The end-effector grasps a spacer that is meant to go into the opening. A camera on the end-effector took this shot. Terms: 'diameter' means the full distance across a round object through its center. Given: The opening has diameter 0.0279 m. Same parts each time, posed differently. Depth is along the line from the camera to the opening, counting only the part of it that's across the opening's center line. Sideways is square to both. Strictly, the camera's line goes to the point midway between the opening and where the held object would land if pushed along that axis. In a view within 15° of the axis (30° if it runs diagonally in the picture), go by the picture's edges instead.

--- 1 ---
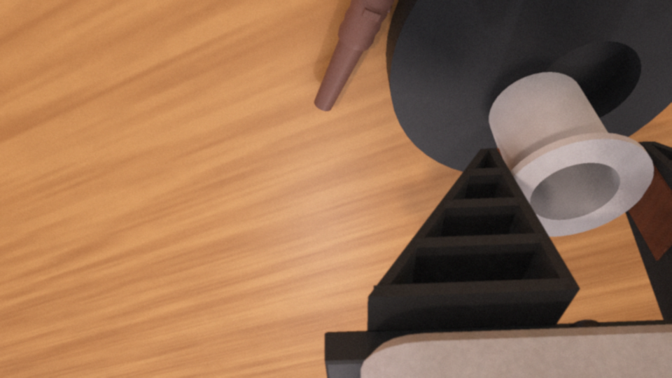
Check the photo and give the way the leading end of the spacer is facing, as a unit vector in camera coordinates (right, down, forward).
[-0.01, -0.73, 0.68]

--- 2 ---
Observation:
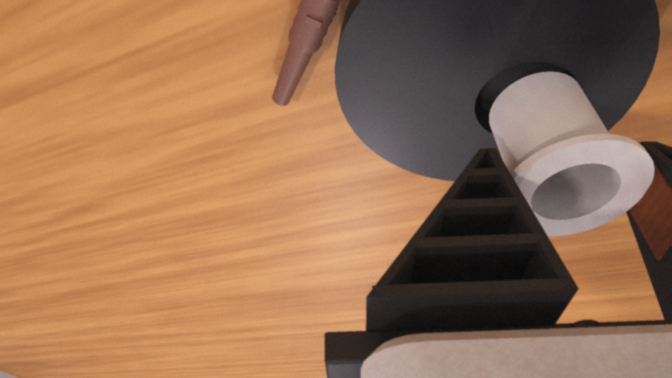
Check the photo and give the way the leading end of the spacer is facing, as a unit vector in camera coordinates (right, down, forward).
[-0.02, -0.74, 0.67]

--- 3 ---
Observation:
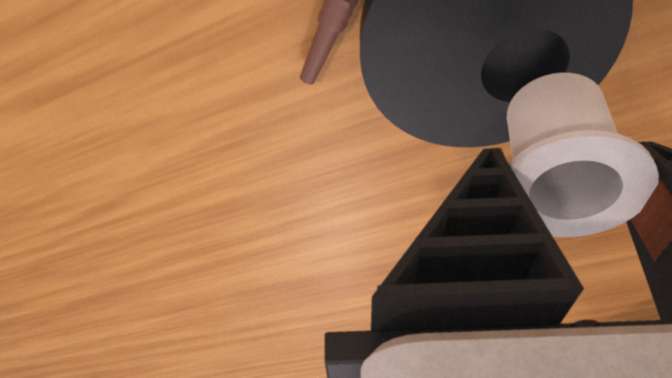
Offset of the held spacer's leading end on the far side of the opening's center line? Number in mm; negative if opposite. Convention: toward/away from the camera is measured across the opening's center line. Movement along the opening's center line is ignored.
-4.5
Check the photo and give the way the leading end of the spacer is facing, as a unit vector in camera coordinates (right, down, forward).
[0.16, -0.71, 0.68]

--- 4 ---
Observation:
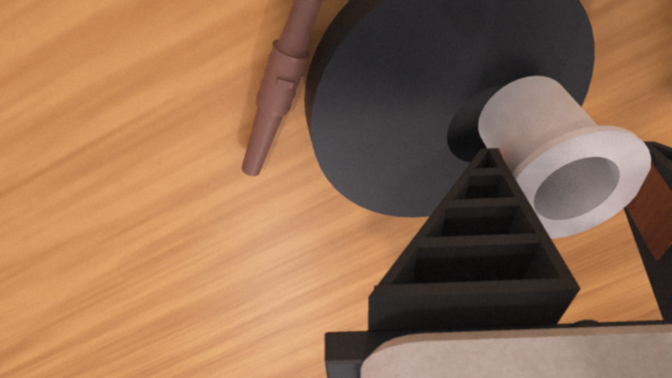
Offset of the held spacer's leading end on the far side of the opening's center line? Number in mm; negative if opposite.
-1.9
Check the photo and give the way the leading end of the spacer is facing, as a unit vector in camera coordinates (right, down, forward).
[-0.11, -0.67, 0.73]

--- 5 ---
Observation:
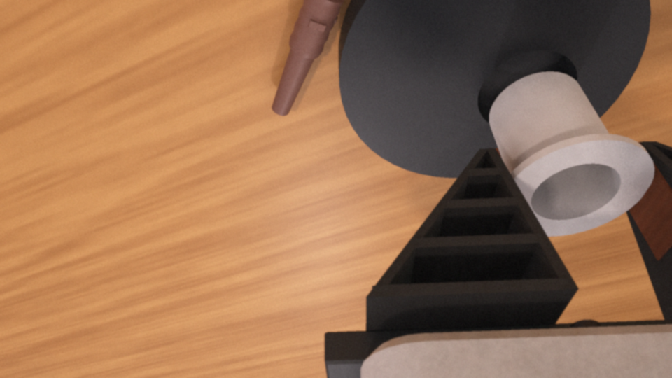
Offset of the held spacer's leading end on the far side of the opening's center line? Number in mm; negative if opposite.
0.0
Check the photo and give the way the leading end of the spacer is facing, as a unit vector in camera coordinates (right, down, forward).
[-0.02, -0.74, 0.67]

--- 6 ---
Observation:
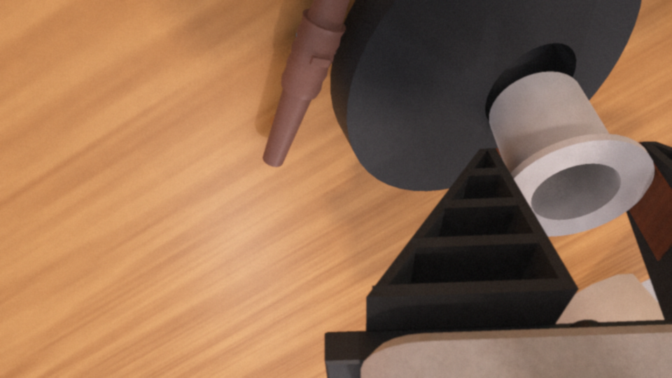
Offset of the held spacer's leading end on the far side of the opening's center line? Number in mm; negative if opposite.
+3.2
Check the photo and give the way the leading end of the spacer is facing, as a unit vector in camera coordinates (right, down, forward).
[-0.02, -0.74, 0.67]

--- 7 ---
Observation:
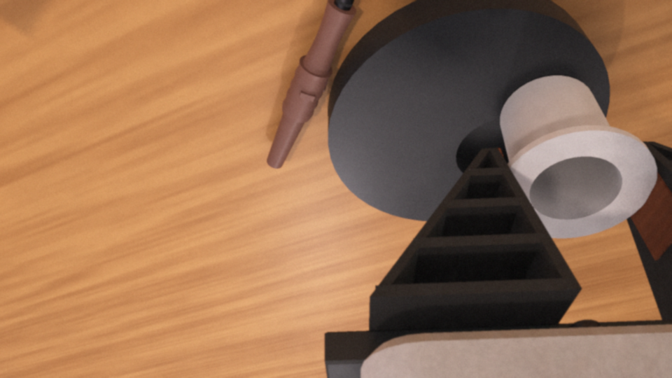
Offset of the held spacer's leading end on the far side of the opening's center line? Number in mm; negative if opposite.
-11.3
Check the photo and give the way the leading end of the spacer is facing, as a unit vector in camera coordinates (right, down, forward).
[0.11, -0.67, 0.73]

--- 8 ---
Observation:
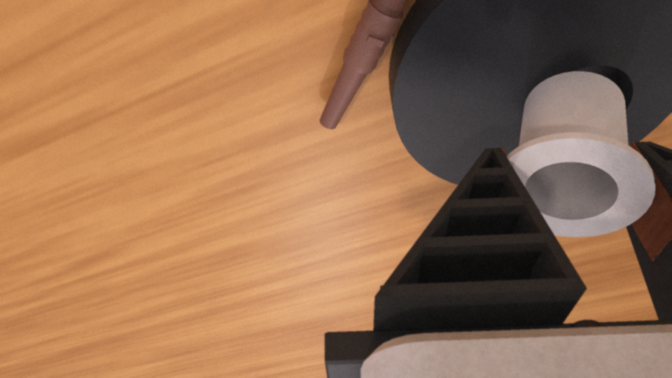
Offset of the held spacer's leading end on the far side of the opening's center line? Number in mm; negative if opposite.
-5.6
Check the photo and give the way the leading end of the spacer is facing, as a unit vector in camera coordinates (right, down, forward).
[0.33, -0.72, 0.61]
